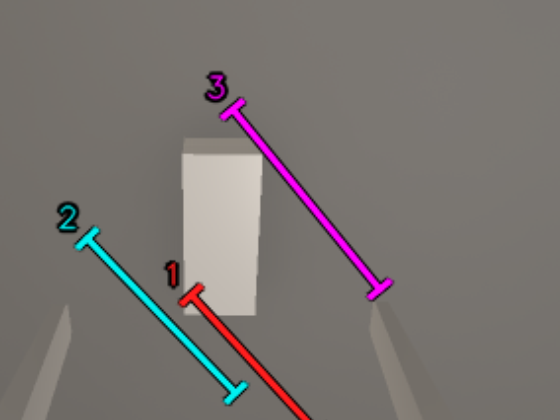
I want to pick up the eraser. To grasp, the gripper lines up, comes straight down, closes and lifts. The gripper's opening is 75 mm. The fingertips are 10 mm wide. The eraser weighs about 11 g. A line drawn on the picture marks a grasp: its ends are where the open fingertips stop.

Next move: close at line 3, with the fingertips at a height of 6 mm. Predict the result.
A finger catches its edge, and pushes it aside.
